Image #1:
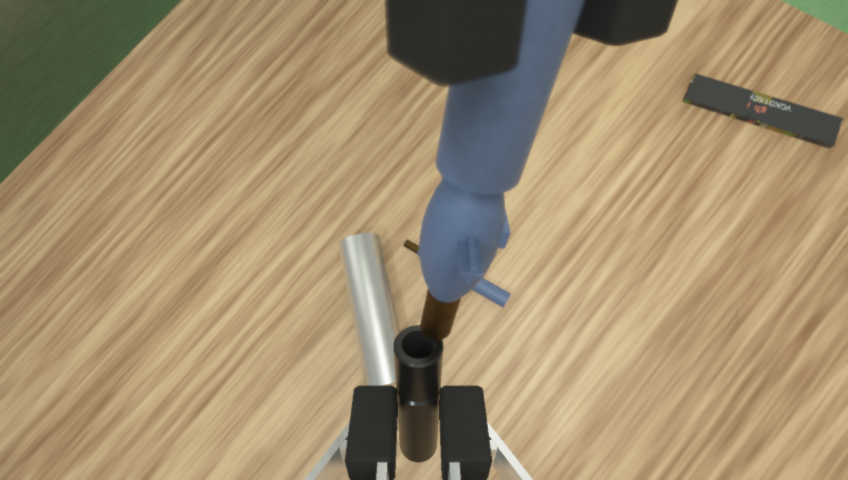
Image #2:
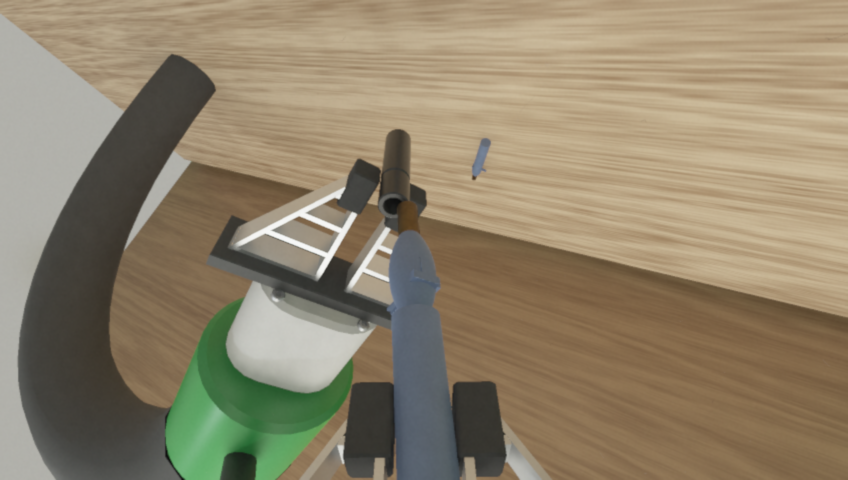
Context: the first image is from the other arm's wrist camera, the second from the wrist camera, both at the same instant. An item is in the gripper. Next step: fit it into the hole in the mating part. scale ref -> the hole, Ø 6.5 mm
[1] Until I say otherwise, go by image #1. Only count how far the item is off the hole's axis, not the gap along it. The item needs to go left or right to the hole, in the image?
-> Left

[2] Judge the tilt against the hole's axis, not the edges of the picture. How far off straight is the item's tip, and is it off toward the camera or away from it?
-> 4°, away from the camera

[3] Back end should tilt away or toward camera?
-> away

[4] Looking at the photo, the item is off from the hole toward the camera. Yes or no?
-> No

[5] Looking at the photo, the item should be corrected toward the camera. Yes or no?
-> Yes

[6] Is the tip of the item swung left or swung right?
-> It's swung left.

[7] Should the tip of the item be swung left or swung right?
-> It should be swung right.

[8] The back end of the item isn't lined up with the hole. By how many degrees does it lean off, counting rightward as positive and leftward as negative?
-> +7°
